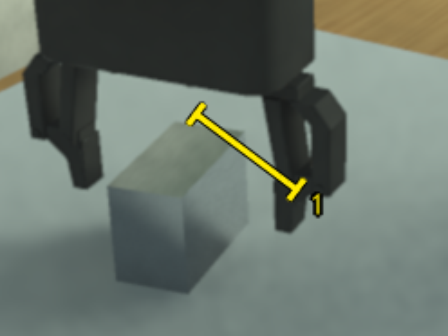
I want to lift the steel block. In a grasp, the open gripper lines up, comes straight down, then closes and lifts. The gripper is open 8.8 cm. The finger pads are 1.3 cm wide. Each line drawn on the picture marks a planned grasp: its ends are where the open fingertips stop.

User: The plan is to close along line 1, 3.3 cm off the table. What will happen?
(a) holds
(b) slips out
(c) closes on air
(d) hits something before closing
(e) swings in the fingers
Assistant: b
